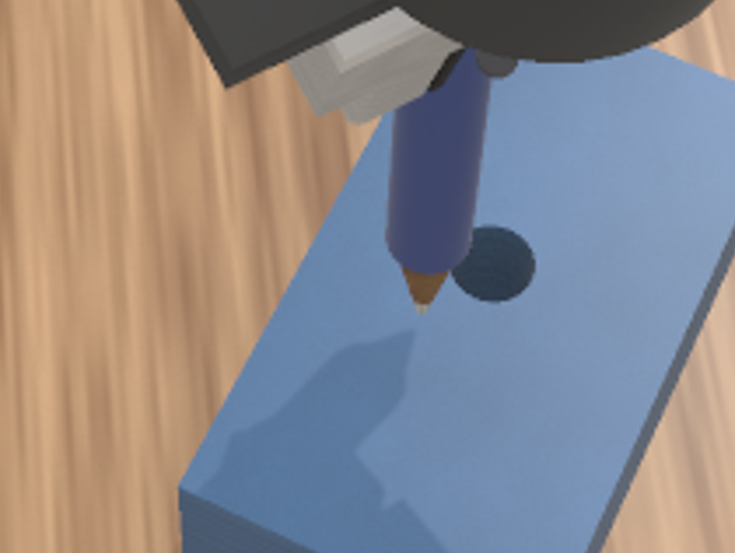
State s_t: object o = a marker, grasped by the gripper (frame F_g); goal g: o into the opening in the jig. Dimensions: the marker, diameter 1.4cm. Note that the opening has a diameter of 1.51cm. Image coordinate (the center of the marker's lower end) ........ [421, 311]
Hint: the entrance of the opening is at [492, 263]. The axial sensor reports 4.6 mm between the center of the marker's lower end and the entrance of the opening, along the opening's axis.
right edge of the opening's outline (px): [535, 270]
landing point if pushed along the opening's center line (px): [420, 323]
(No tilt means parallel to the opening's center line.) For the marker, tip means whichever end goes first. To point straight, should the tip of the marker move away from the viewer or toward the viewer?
away
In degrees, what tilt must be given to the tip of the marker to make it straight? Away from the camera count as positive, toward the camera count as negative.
+2°
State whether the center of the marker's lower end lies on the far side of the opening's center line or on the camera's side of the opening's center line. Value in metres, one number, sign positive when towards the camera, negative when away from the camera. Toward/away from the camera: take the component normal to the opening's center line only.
0.0136
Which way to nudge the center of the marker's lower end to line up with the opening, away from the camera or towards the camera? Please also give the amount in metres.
away, 0.0136 m
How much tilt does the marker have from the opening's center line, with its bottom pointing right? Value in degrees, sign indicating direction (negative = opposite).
1
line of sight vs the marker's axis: 28°
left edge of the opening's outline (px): [449, 257]
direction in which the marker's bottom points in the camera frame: [0.01, 0.55, 0.84]
